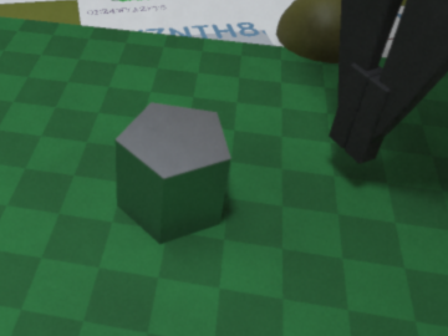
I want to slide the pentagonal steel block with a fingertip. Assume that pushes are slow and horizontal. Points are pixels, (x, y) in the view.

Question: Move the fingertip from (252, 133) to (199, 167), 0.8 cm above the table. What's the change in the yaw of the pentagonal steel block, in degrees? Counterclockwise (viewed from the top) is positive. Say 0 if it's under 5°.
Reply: 0

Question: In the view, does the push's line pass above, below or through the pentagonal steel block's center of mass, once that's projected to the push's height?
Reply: Through it

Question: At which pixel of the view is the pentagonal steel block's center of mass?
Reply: (172, 171)
